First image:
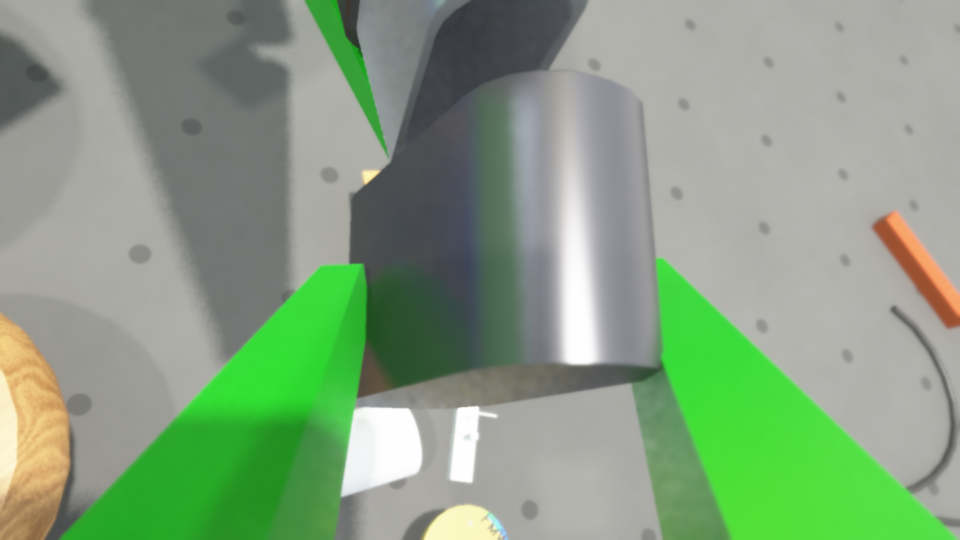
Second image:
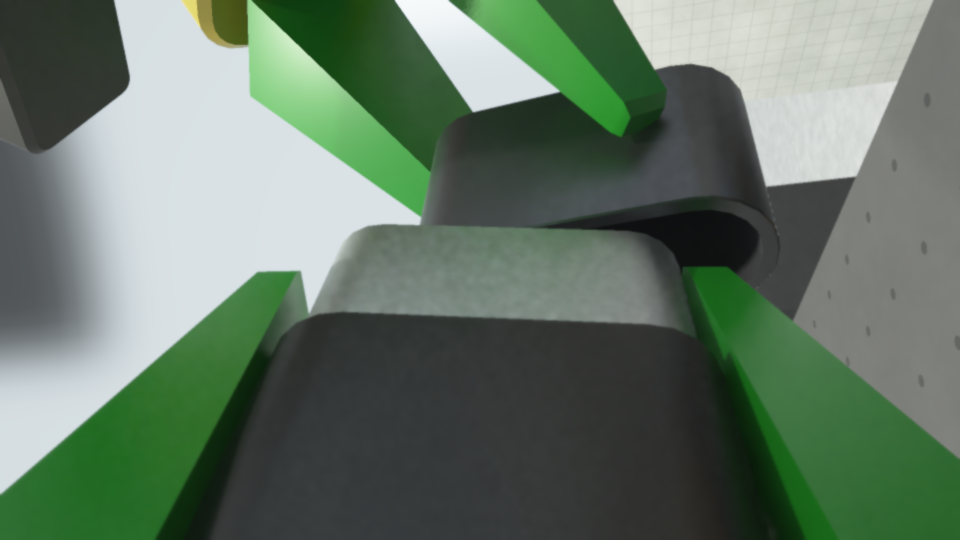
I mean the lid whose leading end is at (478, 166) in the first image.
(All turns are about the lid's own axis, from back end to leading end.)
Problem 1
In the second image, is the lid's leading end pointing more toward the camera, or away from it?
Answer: toward

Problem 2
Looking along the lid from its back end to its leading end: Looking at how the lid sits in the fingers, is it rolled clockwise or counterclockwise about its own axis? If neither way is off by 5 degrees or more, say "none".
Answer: clockwise

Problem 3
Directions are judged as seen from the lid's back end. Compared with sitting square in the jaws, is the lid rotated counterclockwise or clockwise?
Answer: clockwise

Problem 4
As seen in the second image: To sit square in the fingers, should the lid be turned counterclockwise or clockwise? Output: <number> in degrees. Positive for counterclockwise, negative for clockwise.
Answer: -32
